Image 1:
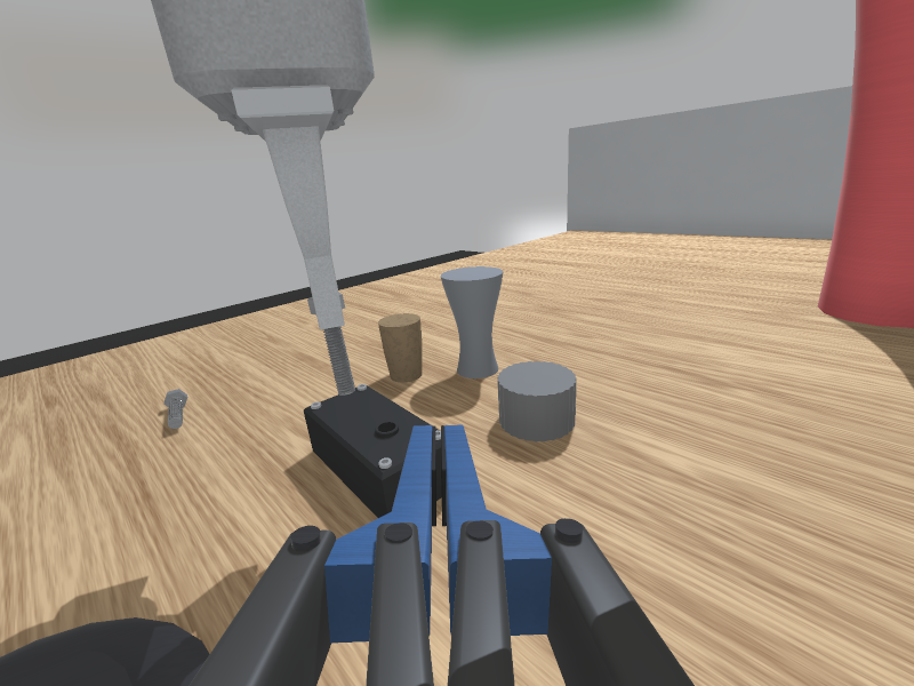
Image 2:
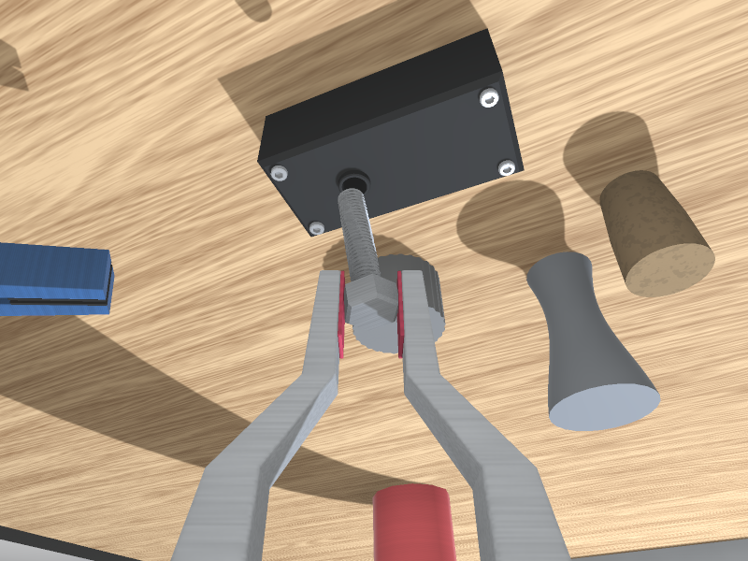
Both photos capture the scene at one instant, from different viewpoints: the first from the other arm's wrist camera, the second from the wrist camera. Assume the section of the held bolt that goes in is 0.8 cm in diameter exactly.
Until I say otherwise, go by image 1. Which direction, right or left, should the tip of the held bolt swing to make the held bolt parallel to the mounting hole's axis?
Left
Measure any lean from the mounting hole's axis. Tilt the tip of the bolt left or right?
Left
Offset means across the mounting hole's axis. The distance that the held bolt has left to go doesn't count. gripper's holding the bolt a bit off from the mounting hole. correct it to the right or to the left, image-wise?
to the right
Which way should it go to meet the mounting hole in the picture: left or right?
Right
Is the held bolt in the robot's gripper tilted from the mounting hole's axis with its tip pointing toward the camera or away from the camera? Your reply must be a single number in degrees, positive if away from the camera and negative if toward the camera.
-7
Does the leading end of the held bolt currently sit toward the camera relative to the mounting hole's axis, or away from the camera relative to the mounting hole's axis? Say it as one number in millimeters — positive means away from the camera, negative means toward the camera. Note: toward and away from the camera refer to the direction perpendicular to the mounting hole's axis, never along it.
-1.3
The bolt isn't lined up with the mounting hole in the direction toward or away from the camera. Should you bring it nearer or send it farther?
Farther
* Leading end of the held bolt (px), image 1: (346, 391)
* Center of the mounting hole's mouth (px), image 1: (386, 427)
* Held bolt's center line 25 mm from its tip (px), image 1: (334, 337)
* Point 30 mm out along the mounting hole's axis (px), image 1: (377, 369)
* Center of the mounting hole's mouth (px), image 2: (354, 187)
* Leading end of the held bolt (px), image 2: (350, 198)
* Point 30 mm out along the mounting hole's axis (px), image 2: (354, 251)
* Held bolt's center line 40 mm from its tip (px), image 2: (370, 303)
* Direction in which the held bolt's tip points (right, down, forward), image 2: [-0.15, -0.75, 0.65]
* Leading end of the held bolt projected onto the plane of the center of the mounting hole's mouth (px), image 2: (351, 151)
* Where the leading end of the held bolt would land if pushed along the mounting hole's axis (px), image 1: (355, 435)
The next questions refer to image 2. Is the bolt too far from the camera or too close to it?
Too close to the camera, by 14.8 mm.
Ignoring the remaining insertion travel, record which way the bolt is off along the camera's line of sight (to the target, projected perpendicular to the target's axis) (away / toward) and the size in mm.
Toward, 14.8 mm
